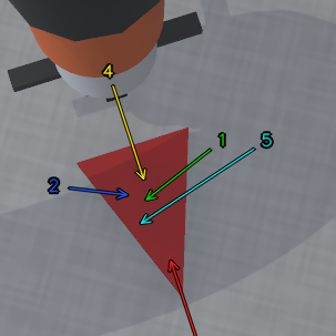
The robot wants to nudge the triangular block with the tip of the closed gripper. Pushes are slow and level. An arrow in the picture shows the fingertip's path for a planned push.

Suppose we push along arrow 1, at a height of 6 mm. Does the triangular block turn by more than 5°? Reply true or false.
true
